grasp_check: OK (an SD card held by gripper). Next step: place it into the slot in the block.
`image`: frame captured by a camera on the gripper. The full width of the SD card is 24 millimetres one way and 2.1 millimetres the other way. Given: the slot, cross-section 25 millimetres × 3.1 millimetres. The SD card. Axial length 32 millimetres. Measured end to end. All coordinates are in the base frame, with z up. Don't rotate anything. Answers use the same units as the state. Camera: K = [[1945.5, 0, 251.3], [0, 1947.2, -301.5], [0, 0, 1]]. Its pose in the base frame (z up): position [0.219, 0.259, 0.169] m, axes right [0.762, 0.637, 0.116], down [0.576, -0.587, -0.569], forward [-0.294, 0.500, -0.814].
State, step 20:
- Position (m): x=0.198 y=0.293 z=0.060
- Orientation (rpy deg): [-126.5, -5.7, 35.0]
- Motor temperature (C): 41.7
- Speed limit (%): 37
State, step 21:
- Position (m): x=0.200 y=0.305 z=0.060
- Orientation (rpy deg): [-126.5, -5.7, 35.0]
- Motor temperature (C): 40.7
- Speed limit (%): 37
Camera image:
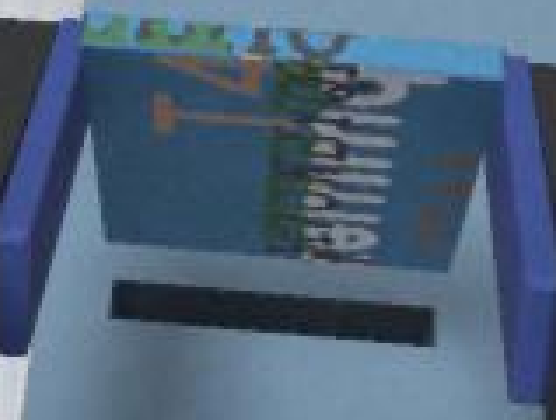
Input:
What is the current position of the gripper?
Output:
x=0.200 y=0.305 z=0.060
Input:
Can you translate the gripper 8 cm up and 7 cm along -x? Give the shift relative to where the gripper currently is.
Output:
x=-0.070 y=0.000 z=0.080
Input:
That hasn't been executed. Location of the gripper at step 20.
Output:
x=0.198 y=0.293 z=0.060
